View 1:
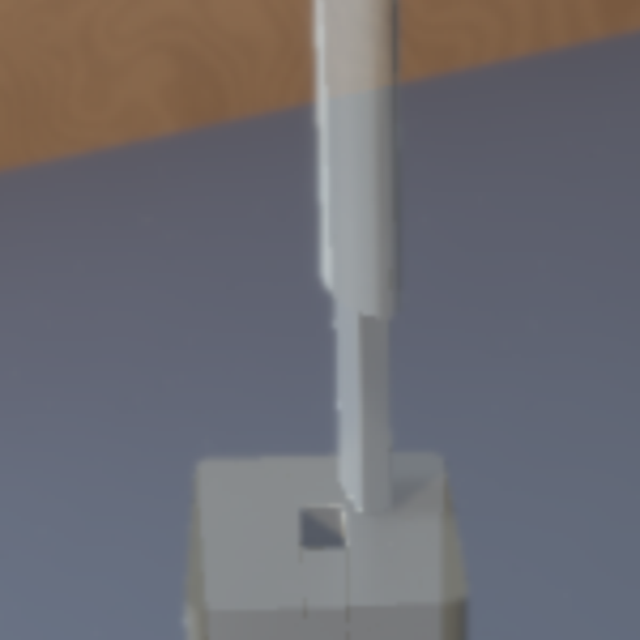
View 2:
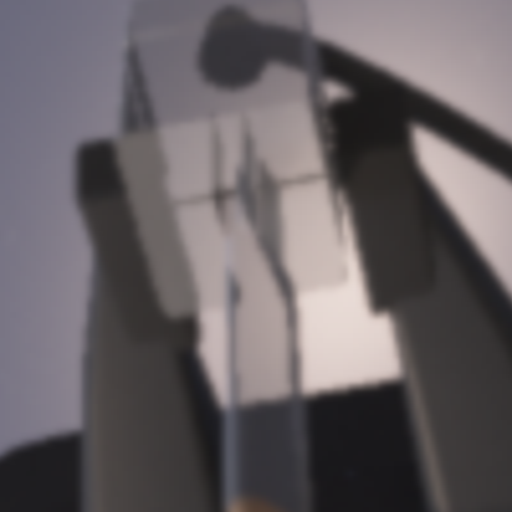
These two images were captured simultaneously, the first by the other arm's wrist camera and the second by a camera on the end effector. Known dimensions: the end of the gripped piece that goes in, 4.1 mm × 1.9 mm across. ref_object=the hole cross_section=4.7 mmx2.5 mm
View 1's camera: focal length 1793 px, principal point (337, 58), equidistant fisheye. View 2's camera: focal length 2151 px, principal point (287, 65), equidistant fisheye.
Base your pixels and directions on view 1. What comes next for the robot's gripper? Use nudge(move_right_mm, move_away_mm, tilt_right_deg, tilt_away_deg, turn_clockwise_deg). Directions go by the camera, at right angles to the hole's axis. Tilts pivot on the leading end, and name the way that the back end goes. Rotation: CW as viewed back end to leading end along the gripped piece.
nudge(-2.5, -3.0, 0, 0, 16)
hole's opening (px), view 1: (323, 526)
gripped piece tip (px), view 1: (365, 496)
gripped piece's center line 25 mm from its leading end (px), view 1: (357, 79)
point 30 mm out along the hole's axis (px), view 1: (308, 3)
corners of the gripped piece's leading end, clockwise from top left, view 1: (338, 483), (370, 477), (393, 510), (361, 516)
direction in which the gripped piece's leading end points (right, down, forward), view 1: [0.02, 0.96, 0.27]
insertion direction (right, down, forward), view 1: [0.02, 0.96, 0.26]
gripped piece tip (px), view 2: (258, 175)
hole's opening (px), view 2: (233, 212)
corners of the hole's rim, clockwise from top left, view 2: (211, 190), (243, 184), (256, 235), (224, 241)
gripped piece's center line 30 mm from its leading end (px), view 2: (267, 428)
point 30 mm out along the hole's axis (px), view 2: (238, 465)
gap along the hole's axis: 0.2 mm
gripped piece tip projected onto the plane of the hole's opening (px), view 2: (258, 174)
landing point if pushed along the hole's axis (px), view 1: (365, 499)
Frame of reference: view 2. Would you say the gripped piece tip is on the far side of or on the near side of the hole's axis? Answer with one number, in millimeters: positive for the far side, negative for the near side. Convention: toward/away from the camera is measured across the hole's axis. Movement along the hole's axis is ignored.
-3.4
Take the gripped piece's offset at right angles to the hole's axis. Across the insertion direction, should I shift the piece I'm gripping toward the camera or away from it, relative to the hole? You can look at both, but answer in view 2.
I should shift it away from the camera.
